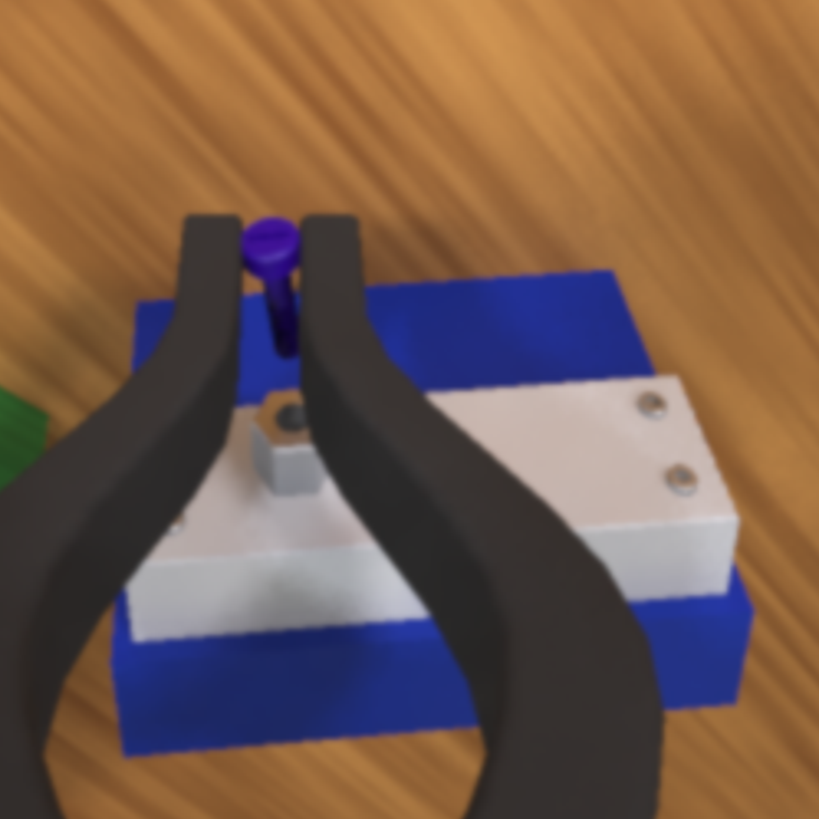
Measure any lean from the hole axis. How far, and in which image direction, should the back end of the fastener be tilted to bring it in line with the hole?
6° to the right
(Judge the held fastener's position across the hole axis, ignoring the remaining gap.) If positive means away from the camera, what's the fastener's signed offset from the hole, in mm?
+2.9 mm
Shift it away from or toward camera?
Toward
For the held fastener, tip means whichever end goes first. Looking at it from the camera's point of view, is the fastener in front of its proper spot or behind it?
behind
